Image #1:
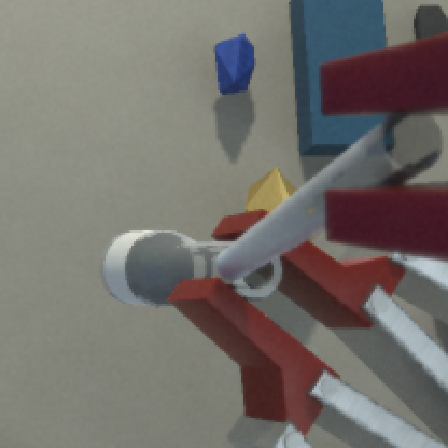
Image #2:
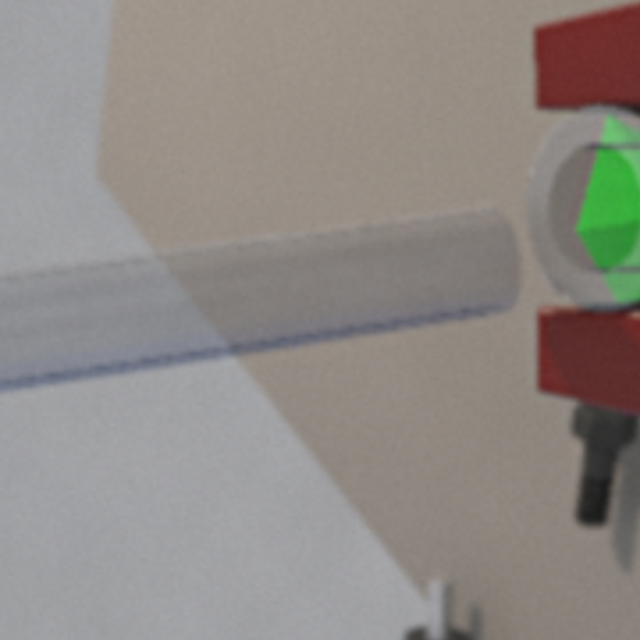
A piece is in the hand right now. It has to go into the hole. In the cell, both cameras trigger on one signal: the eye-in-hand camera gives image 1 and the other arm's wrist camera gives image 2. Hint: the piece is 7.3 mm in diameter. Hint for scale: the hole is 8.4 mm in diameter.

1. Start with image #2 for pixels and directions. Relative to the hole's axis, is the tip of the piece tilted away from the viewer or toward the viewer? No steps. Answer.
toward
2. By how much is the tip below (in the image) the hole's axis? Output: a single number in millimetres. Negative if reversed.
3.2
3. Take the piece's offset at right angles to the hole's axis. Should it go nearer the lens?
Yes
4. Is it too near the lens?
No
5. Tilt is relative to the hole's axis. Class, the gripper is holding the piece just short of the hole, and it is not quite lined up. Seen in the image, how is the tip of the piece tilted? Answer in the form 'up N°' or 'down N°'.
up 6°
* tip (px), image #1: (232, 264)
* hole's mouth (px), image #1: (257, 270)
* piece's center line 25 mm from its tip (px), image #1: (251, 251)
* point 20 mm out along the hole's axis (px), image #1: (304, 271)
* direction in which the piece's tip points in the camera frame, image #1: [-0.09, 0.17, 0.98]
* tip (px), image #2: (497, 258)
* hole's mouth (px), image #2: (595, 208)
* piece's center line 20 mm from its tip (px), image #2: (211, 301)
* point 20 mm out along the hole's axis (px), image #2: (362, 210)
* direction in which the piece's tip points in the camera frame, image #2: [0.94, -0.13, 0.32]
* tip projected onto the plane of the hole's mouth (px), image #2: (520, 258)
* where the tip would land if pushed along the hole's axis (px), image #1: (227, 264)
